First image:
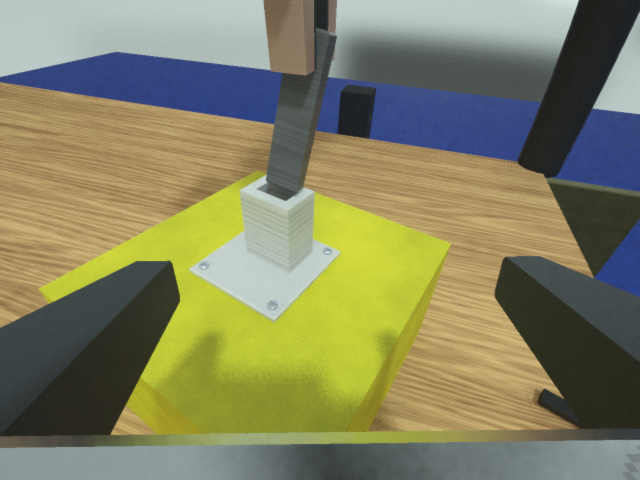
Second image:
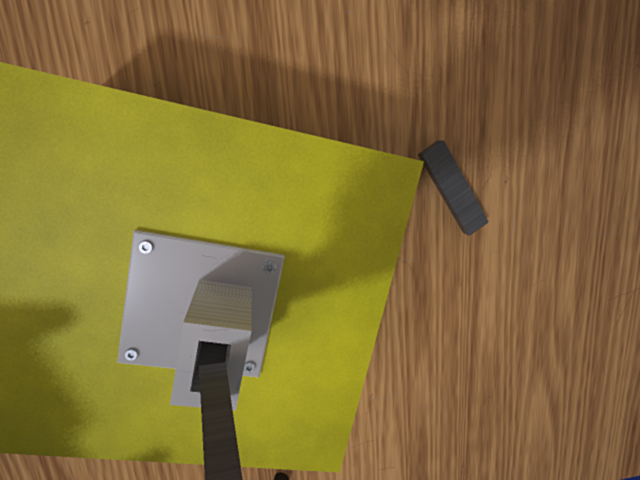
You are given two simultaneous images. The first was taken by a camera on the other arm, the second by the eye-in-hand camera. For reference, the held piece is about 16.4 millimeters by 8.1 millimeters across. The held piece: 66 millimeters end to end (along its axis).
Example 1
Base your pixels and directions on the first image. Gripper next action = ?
Tilt the held piece's rear end 11 degrees left and 4 degrees to the near side, pivoting on its tip. Roll it 11 degrees clockwise, as seen from its rear end. Move the held piece 3.4 mm left and 0.8 mm to the far side. Then guide it straight in.

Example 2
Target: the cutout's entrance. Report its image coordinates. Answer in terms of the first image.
(277, 190)

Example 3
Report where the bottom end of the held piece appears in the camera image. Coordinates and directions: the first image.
(284, 185)

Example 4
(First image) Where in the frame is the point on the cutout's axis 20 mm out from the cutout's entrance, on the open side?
(275, 152)

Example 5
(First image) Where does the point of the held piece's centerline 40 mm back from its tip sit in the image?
(300, 99)

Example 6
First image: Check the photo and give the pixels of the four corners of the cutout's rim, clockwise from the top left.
(255, 189), (269, 181), (298, 192), (285, 201)

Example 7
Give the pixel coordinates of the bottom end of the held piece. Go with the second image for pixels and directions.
(212, 383)

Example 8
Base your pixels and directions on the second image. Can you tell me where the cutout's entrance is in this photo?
(210, 368)

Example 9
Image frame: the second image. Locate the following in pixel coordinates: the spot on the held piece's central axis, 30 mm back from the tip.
(220, 463)

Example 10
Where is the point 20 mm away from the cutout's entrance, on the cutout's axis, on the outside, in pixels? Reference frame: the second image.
(203, 407)

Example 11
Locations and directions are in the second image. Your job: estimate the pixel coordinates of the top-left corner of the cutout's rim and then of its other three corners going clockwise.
(198, 340), (231, 344), (221, 394), (189, 391)

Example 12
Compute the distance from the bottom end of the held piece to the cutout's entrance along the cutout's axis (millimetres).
3.3 mm

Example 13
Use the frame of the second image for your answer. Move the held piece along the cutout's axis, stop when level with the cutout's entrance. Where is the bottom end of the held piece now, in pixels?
(213, 377)

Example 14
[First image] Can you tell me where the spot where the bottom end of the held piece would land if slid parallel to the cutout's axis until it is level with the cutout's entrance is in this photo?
(284, 191)

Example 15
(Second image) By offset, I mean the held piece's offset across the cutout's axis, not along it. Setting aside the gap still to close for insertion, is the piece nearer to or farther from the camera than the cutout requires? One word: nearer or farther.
farther

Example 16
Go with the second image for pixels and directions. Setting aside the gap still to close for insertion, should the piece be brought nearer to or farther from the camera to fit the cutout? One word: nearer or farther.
nearer

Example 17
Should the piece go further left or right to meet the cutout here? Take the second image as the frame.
left

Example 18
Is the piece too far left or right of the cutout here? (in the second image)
right
